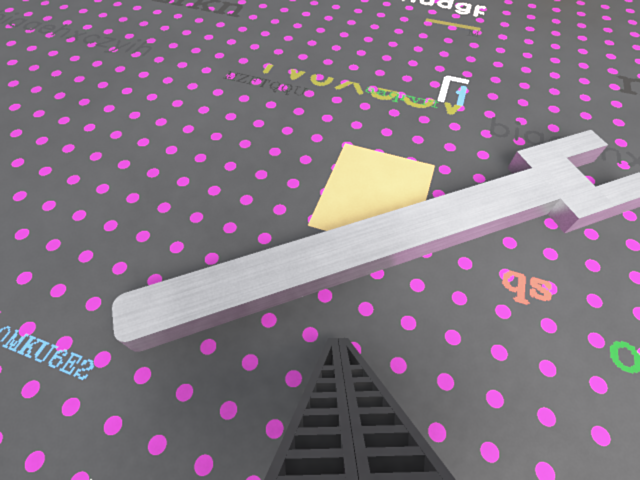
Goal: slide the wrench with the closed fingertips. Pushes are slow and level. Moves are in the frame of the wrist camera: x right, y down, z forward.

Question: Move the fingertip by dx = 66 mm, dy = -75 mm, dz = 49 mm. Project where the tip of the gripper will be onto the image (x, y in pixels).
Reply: [460, 178]

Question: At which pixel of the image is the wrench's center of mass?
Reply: [424, 228]

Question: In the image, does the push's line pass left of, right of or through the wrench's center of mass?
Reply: Through it

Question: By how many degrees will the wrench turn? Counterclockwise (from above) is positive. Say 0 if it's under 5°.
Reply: 0
